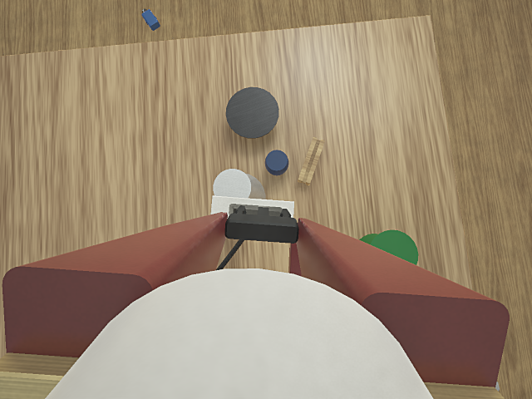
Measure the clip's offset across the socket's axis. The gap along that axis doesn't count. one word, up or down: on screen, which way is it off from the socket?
down
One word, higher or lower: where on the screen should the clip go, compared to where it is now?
higher
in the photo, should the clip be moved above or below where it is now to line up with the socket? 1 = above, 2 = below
1
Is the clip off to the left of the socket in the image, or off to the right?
It's off to the right.
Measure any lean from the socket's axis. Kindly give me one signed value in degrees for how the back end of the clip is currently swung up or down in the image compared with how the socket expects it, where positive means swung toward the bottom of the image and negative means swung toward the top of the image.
+18°
